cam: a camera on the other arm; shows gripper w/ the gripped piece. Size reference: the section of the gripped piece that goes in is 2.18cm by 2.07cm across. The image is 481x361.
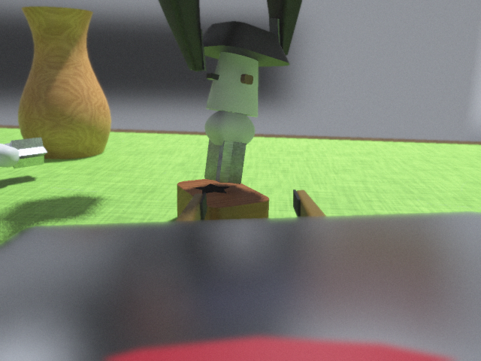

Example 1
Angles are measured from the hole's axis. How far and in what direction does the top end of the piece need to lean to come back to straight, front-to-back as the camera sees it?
9° toward the camera

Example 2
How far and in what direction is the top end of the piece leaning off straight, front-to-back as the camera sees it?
9° away from the camera

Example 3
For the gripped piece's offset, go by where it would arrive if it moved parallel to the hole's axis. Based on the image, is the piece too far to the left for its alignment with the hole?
No

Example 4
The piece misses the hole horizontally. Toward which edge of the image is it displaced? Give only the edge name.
right

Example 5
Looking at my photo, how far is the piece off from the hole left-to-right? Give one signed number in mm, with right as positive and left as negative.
+6.3 mm

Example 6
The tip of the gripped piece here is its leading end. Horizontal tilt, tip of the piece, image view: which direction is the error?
Left

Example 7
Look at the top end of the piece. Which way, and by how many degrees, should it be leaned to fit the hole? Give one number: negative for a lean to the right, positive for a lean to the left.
+7°

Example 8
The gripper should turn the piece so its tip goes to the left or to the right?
So the tip goes to the right.
